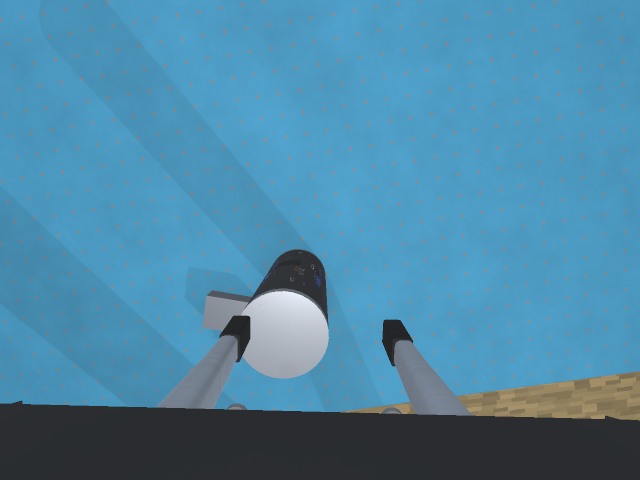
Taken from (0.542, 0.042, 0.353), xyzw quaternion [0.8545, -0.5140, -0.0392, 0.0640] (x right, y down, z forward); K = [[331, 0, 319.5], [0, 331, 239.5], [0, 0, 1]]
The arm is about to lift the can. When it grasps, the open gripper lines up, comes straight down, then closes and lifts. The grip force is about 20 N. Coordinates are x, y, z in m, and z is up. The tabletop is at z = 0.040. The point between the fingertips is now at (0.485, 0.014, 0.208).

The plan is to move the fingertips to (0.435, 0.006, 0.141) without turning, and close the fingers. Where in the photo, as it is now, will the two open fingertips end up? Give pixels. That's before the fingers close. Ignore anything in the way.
(249, 354) and (338, 356)

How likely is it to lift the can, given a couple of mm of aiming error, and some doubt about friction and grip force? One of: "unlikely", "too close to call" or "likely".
unlikely

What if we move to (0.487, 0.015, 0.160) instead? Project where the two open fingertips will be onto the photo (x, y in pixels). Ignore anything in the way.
(267, 291) and (368, 293)

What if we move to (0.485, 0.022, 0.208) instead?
(234, 321) and (366, 324)
